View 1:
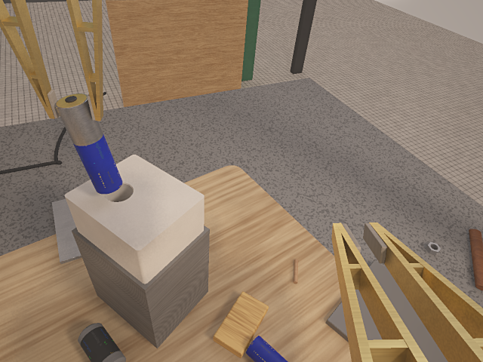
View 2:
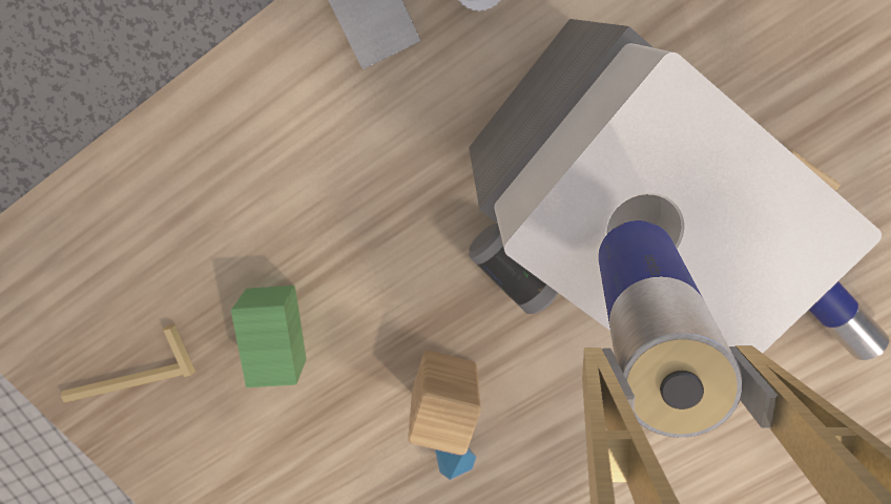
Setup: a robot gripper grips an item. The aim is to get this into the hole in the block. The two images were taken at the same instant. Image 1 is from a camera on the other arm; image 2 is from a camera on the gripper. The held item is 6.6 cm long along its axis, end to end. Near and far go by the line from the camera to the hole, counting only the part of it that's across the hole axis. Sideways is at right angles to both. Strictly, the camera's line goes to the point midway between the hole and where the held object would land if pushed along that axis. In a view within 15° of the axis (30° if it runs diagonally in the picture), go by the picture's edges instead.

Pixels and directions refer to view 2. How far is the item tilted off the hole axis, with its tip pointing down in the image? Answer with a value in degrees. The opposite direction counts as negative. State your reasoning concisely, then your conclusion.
Tip at [636, 256]
50 mm back along its center line: [666, 345]
If it were straight, that would be at [711, 355]
The difference has a component of 8.4 px up in the image
At about 5.1 px/mm, that's 8.4 / 5.1 = 1.6 mm
Its back end leans asin(1.6 / 50) = 2° that way, so its tip points down in the image
=> +2

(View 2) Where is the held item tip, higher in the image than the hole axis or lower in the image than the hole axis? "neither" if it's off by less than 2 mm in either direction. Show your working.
Tip at [636, 256], hole at [644, 231]
Gap along the axis ≈ 9.2 mm
Pushed straight in, it lands at [626, 243]
Its miss has a component of 12.6 px down in the image
Scale that way ≈ 3.7 px/mm
Offset = 12.6 / 3.7 = 3.4 mm
=> lower
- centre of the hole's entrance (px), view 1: [118, 191]
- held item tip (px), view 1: [109, 185]
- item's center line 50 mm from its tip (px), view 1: [81, 123]
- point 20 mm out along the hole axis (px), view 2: [668, 258]
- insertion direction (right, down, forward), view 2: [0.00, -0.34, 0.94]
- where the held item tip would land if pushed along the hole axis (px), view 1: [111, 195]
